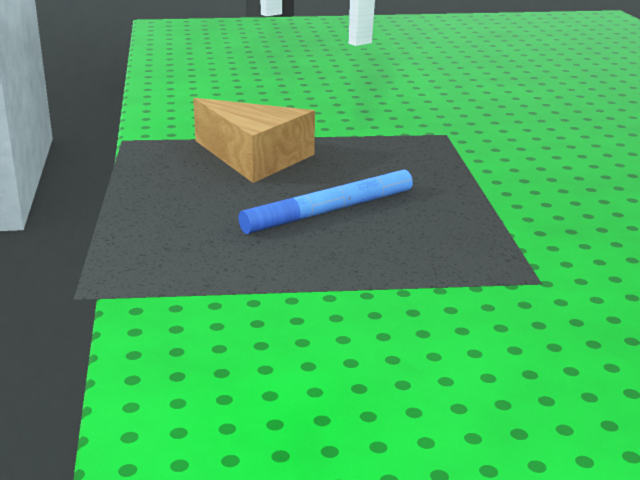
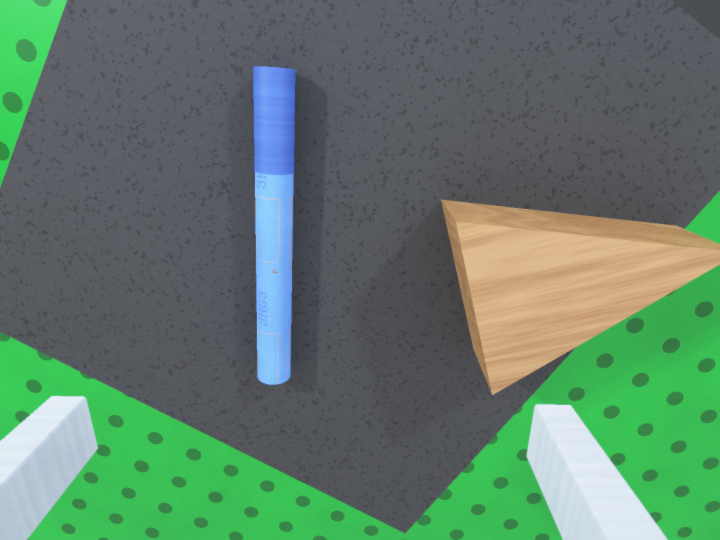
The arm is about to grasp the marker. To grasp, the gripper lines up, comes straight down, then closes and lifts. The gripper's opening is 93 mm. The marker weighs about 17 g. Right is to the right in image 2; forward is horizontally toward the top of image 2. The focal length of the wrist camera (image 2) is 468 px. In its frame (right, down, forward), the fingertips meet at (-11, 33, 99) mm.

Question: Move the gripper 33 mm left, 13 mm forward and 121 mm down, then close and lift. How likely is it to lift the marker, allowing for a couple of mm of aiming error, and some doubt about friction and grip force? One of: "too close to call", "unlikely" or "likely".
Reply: likely

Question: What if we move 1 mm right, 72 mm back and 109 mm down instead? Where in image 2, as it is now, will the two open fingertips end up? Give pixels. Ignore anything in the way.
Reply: (249, 398) and (442, 401)

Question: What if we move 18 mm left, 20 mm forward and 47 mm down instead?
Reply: (108, 262) and (425, 266)
